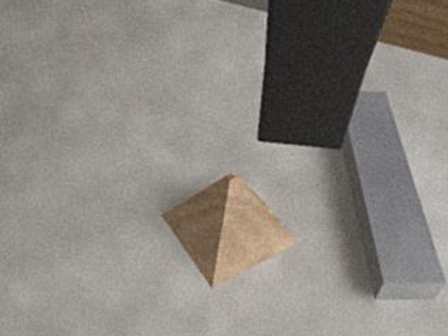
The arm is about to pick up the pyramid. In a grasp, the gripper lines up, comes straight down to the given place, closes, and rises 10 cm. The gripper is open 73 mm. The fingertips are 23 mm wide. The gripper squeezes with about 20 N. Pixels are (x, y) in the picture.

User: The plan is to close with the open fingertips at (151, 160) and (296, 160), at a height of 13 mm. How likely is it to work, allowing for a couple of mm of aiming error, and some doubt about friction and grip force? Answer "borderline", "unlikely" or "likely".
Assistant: unlikely
